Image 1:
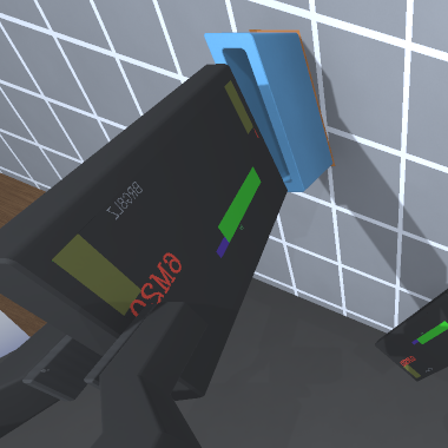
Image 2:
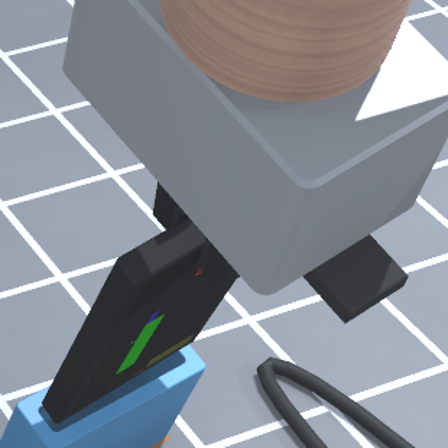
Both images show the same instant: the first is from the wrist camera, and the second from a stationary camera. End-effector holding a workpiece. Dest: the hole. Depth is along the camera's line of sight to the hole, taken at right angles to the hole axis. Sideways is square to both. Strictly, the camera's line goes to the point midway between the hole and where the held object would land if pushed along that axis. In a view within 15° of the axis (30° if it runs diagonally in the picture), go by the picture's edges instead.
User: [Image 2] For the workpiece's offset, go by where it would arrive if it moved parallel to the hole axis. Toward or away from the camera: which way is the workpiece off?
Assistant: Toward the camera
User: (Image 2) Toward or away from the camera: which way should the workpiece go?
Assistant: Away from the camera
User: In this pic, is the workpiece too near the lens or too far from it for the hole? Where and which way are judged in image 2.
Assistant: Too near
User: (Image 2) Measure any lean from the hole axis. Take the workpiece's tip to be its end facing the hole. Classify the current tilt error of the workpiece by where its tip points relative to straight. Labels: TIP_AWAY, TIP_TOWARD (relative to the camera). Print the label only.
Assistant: TIP_AWAY
